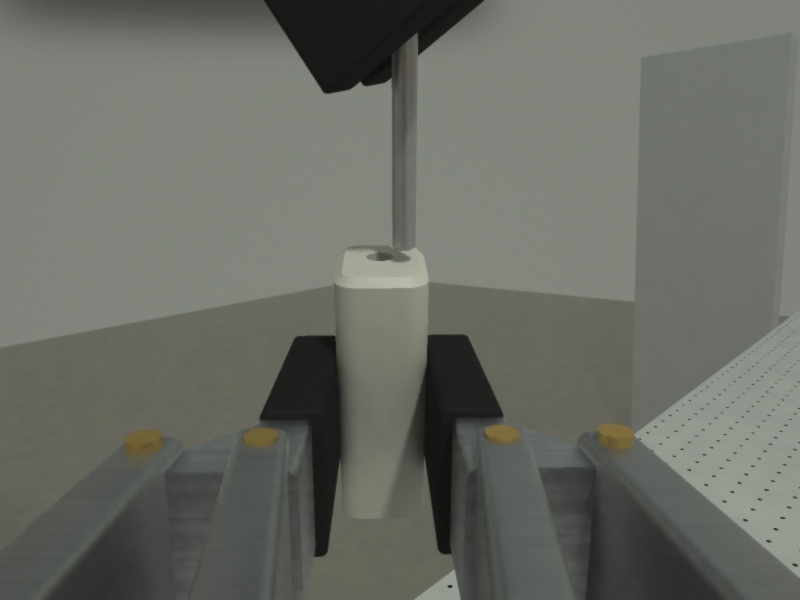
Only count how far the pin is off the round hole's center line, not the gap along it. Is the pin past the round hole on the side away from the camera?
No

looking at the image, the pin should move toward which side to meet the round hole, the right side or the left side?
the left side

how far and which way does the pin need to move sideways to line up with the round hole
4.6 mm left

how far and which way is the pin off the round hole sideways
4.6 mm right
